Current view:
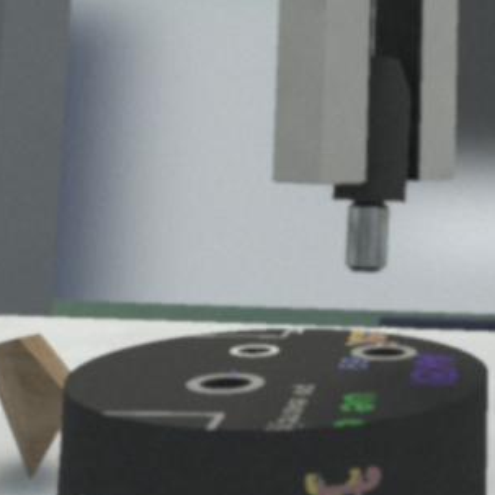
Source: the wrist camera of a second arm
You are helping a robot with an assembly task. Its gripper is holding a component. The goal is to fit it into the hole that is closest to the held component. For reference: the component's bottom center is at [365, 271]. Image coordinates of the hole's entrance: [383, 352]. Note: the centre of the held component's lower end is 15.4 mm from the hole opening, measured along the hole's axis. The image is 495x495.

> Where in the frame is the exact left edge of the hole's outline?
[361, 352]
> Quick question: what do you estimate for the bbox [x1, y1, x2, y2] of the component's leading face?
[351, 270, 380, 272]
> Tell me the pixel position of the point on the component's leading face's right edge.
[380, 271]
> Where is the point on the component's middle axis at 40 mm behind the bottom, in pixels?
[375, 75]
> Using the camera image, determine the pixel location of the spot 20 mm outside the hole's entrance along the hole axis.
[386, 249]
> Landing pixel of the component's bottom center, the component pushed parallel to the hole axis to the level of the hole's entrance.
[363, 349]
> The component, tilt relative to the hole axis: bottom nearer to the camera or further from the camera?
nearer
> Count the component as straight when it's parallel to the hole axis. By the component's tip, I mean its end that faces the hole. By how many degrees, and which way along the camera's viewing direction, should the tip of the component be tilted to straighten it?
3.5° away from the camera
